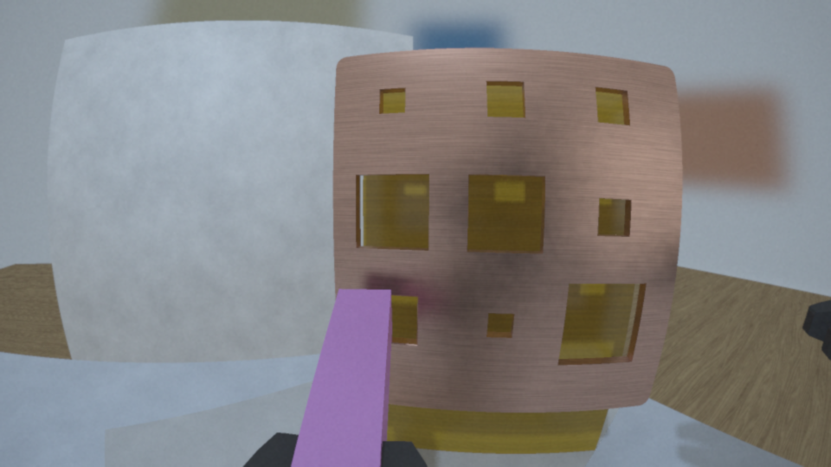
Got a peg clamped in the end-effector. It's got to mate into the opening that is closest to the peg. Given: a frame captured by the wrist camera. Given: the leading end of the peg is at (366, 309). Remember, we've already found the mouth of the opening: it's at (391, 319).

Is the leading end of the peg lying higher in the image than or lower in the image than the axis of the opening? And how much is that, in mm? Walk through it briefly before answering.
Tip at (366, 309), opening at (391, 319)
Gap along the axis ≈ 10.8 mm
Pushed straight in, it lands at (374, 301)
Its miss has a component of 17.3 px toward the top of the picture
Scale that way ≈ 2.24 px/mm
Offset = 17.3 / 2.24 = 7.7 mm
Answer: Higher, 7.7 mm

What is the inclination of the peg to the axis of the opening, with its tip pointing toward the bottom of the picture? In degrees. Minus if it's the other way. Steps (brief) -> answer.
Tip at (366, 309)
50 mm back along its center line: (350, 416)
If it were straight, that would be at (309, 368)
The difference has a component of 48.6 px toward the bottom of the picture
At about 3.05 px/mm, that's 48.6 / 3.05 = 15.9 mm
Its rear end leans asin(15.9 / 50) = 19° that way, so its tip points toward the top of the picture
Answer: -19

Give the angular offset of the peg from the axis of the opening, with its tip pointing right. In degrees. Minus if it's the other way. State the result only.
-10

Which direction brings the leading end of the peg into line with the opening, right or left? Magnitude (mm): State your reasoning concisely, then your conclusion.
Tip at (366, 309), opening at (391, 319)
Gap along the axis ≈ 10.8 mm
Pushed straight in, it lands at (374, 301)
Its miss has a component of 17.2 px left
Scale that way ≈ 2.32 px/mm
Offset = 17.2 / 2.32 = 7.4 mm
Answer: Right, 7.4 mm
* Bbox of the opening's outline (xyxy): [366, 293, 417, 345]
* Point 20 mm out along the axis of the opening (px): (379, 338)
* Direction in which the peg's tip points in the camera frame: [0.00, -0.42, 0.91]
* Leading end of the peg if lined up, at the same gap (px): (385, 329)
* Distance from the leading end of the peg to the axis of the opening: 10.7 mm
